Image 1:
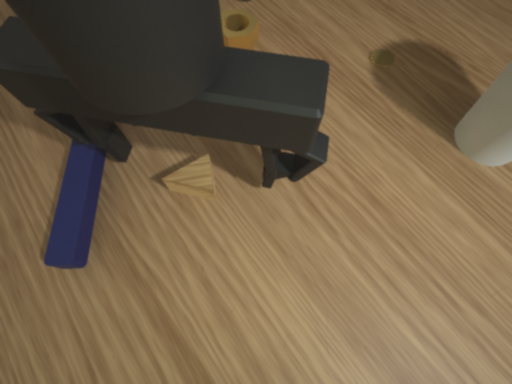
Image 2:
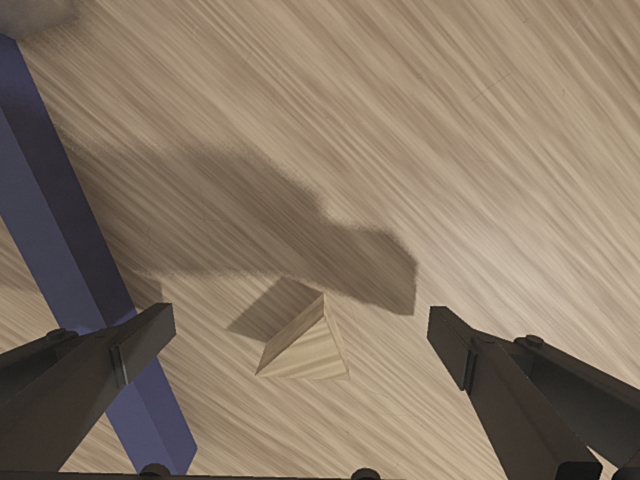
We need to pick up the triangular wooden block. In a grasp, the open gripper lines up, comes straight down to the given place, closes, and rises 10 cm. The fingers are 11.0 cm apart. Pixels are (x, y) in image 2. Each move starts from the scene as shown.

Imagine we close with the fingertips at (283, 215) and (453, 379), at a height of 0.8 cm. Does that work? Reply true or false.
false

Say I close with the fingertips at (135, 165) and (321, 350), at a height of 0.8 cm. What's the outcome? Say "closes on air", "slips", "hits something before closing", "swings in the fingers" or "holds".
hits something before closing

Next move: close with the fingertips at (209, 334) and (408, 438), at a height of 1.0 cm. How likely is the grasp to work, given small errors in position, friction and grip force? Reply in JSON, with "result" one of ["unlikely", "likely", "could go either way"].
{"result": "likely"}
